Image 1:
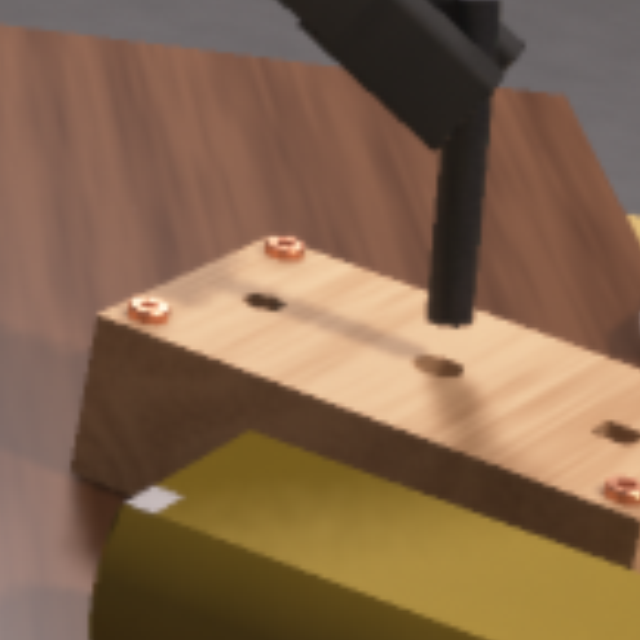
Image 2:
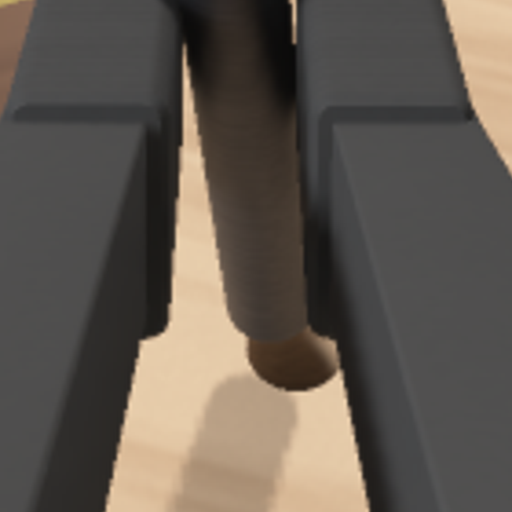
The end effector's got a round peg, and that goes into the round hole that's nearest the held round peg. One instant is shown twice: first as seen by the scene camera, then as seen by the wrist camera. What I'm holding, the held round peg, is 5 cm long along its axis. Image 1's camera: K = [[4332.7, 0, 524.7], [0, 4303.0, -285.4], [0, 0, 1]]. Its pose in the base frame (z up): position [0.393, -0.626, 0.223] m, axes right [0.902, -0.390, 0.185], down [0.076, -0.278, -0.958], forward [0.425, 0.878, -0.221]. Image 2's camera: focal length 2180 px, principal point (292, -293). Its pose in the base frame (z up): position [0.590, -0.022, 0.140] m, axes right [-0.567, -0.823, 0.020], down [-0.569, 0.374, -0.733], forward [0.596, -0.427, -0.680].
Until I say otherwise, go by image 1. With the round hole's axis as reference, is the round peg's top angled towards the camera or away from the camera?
away
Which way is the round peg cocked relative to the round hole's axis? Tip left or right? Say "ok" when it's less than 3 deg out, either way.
right
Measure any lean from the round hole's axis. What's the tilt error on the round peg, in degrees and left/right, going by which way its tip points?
5.9° right
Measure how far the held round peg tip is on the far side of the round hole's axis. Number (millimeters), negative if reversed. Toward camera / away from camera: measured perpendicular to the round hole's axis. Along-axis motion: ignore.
+2.0
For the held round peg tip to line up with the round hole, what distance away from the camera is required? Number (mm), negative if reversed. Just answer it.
-2.0
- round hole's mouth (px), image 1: (437, 366)
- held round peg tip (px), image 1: (449, 320)
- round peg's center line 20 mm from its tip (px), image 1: (460, 192)
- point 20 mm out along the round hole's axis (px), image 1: (462, 243)
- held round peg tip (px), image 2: (271, 298)
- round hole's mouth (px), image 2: (296, 346)
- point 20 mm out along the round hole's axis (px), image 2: (301, 202)
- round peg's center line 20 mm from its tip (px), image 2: (256, 174)
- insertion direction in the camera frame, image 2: [-0.02, 0.73, 0.68]
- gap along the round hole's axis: 6.8 mm
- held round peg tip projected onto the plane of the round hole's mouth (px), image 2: (270, 345)
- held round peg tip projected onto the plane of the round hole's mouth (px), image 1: (441, 362)
